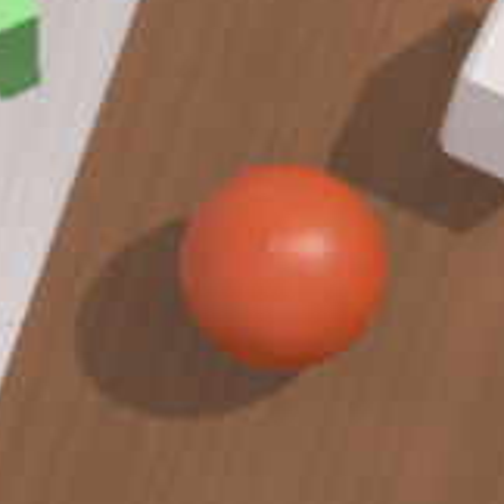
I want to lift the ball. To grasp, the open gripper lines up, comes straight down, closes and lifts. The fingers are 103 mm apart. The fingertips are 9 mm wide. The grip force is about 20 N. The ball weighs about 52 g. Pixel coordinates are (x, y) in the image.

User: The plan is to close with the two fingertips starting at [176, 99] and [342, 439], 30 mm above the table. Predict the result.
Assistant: It's held firmly, and lifts cleanly.
